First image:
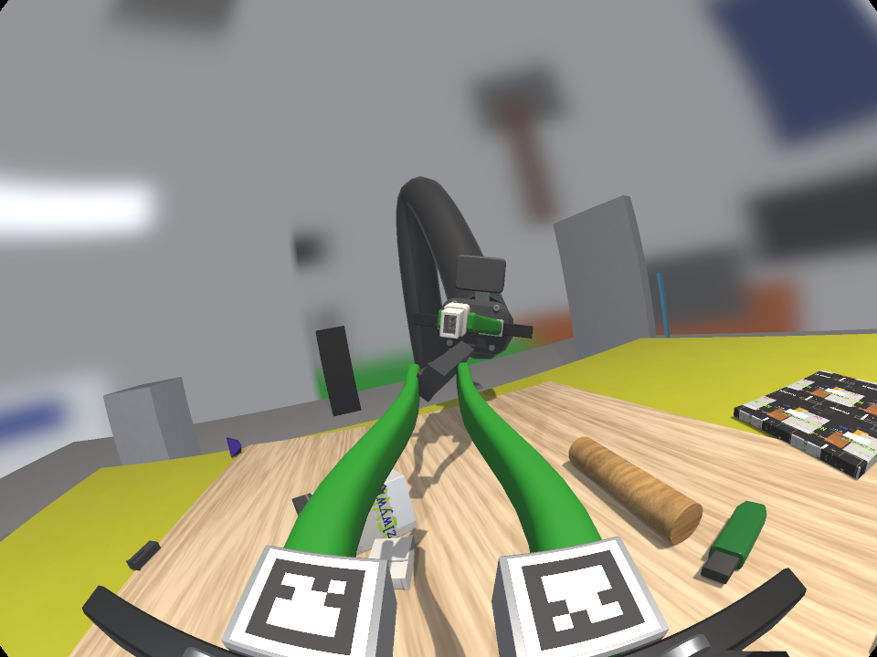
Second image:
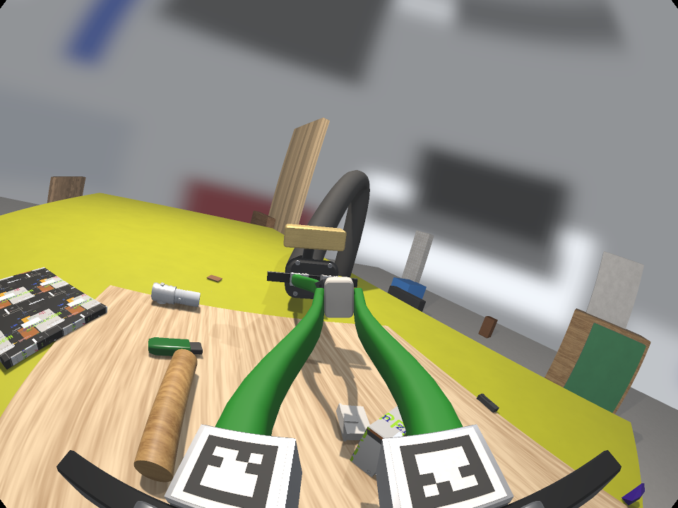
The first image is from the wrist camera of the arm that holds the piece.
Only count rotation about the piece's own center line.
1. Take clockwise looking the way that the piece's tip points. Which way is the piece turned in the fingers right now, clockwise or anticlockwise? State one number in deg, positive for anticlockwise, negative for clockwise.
-30
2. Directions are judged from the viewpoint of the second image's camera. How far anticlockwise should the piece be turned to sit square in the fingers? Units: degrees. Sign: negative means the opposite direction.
-30
